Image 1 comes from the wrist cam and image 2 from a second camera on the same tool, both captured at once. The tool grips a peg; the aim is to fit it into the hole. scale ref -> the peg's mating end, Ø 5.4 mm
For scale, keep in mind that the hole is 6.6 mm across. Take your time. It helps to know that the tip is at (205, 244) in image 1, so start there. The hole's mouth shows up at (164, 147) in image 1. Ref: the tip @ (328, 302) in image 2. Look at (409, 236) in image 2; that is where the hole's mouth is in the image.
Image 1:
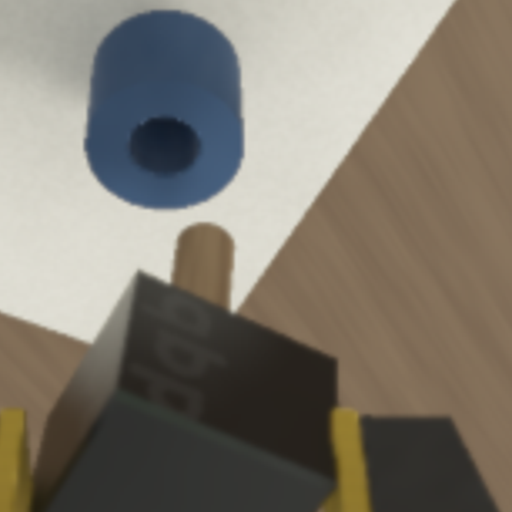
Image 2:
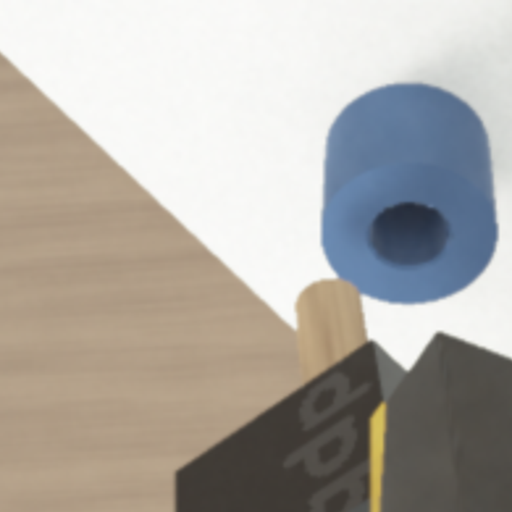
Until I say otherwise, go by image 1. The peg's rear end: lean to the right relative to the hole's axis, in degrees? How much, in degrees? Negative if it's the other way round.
-4.5
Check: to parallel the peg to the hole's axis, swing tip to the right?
No
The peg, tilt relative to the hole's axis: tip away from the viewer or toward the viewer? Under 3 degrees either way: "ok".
Away
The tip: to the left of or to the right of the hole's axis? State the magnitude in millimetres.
4 mm right
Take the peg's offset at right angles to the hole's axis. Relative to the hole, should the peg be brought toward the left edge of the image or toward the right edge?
It should be brought toward the left edge.
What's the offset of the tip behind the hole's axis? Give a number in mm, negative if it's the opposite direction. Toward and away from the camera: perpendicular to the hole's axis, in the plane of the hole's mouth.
5
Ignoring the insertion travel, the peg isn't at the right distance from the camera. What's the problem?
It's too far from the camera.
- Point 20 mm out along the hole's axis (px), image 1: (160, 294)
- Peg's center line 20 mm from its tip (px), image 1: (188, 392)
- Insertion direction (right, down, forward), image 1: [-0.02, -0.61, 0.79]
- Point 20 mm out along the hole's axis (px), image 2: (413, 402)
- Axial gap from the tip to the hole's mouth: 7 mm
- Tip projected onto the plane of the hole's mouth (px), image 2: (330, 246)
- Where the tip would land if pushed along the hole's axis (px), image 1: (205, 194)
